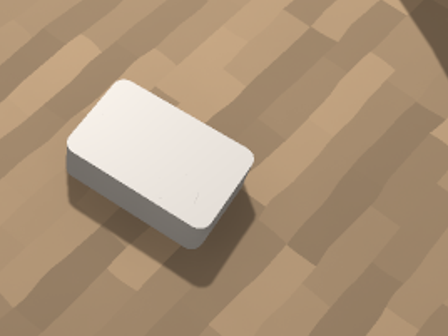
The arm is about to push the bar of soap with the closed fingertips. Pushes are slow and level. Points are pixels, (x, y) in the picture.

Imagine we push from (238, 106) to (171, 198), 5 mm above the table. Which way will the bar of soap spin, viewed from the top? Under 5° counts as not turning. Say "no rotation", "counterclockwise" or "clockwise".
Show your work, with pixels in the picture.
In the picture, it goes mostly down.
The center of mass is at (156, 162). Projected to the push's height, it's at (155, 169).
The push's line passes right of the center of mass.
Pushing down, right of the center of mass, turns it clockwise.
Answer: clockwise
